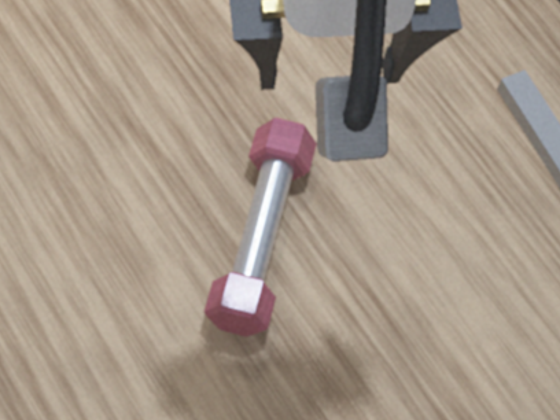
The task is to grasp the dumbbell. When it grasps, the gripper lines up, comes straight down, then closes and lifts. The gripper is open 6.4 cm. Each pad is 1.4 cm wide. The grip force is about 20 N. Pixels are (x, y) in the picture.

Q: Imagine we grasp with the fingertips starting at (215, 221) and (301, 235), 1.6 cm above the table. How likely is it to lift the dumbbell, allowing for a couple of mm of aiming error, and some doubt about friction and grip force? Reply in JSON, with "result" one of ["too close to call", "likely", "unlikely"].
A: {"result": "likely"}
